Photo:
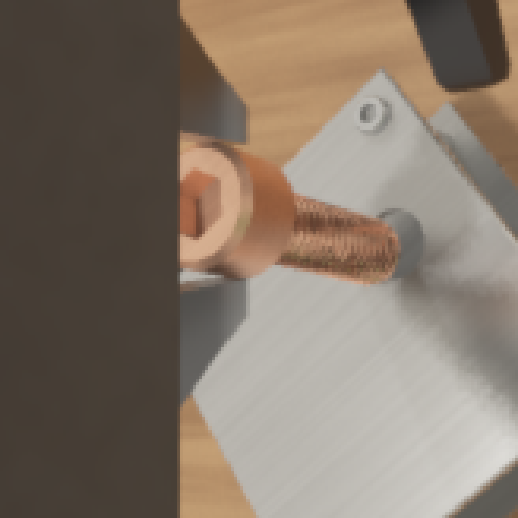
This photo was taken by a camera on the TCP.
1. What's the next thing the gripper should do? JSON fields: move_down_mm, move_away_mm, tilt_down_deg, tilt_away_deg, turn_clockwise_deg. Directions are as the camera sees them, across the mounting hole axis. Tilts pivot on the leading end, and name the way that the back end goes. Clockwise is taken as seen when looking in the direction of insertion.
{"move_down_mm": -2.0, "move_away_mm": -2.2, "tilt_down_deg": 0, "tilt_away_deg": 0, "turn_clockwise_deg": 0}

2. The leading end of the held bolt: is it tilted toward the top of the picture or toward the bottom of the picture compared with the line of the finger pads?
down

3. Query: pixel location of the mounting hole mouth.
(392, 244)

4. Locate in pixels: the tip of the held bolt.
(372, 252)

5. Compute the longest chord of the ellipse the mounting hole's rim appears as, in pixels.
72 px

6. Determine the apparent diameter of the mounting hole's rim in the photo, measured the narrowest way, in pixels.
61 px

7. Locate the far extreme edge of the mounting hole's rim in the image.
(363, 235)

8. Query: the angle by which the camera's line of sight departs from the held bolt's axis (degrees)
33 degrees

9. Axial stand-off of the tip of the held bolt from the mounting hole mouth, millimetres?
1 mm

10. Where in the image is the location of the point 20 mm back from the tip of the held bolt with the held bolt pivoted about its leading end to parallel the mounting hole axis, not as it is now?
(292, 230)

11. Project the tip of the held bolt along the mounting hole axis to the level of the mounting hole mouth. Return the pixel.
(376, 253)
